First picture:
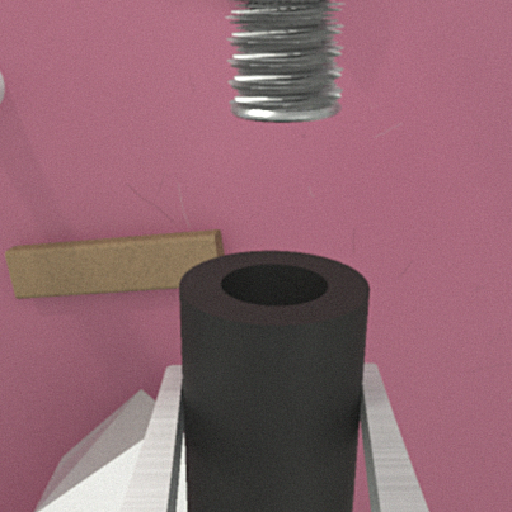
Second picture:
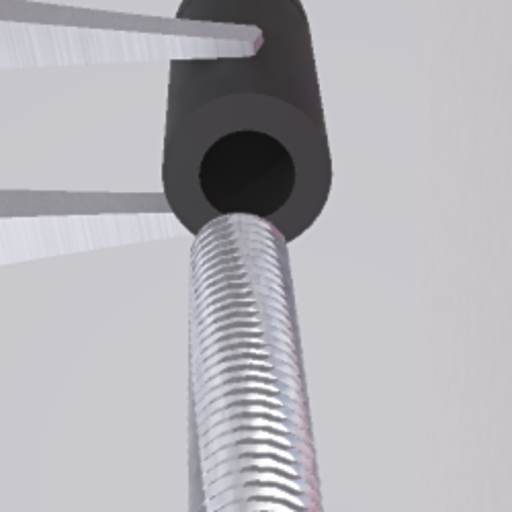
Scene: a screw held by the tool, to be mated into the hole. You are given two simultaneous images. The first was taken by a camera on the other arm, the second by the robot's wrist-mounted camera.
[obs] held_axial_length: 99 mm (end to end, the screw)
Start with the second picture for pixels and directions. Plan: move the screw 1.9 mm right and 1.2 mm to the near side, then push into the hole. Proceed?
Not yet. Swing the screw's tail end 2 deg to the far side, pivoting on its leading end. Then make that move, and push it straight in.
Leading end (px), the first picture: (285, 112)
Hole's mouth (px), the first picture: (274, 283)
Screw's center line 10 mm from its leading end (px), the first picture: (285, 36)
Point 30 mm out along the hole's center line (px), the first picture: (278, 85)
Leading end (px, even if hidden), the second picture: (238, 257)
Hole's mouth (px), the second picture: (247, 176)
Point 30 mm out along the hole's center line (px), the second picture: (250, 260)
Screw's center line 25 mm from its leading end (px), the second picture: (244, 336)
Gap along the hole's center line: 26.6 mm
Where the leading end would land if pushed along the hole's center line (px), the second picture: (236, 183)
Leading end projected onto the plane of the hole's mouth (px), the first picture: (281, 289)
